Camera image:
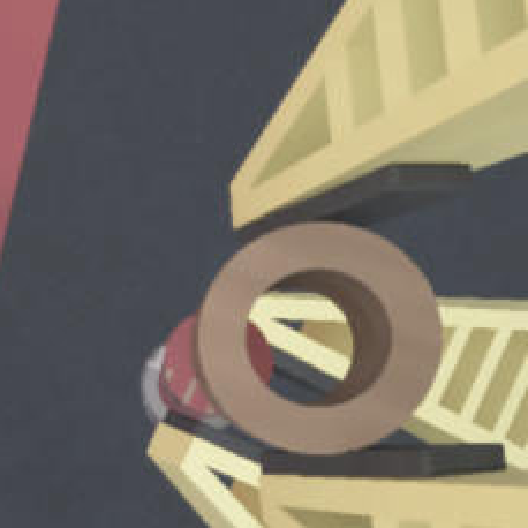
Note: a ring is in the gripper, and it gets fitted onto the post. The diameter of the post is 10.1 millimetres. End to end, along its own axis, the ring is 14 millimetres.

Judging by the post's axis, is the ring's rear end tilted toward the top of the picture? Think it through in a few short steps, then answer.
Leading end at (290, 346)
10 mm back along its center line: (308, 340)
If it were straight, that would be at (308, 336)
The difference has a component of 4.6 px toward the bottom of the picture
At about 11.89 px/mm, that's 4.6 / 11.89 = 0.4 mm
Its rear end leans asin(0.4 / 10) = 2° that way, so its leading end points toward the top of the picture
Answer: No

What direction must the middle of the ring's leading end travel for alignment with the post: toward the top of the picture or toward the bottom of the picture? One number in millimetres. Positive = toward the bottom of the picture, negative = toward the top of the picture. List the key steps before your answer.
Leading end at (290, 346), post at (217, 362)
Gap along the axis ≈ 0.5 mm
Pushed straight on, it lands at (290, 346)
Its miss has a component of 14.2 px toward the top of the picture
Scale that way ≈ 10.48 px/mm
Offset = 14.2 / 10.48 = 1.4 mm
Answer: +1.4

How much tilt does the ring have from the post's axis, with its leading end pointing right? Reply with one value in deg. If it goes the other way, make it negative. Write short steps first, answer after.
Leading end at (290, 346)
10 mm back along its center line: (308, 340)
If it were straight, that would be at (308, 336)
The difference has a component of 0.2 px right
At about 12.57 px/mm, that's 0.2 / 12.57 = 0.0 mm
Its rear end leans asin(0.0 / 10) = 0° that way
Answer: 0

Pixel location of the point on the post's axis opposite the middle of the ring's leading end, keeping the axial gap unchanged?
(218, 361)

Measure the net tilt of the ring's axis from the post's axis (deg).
2
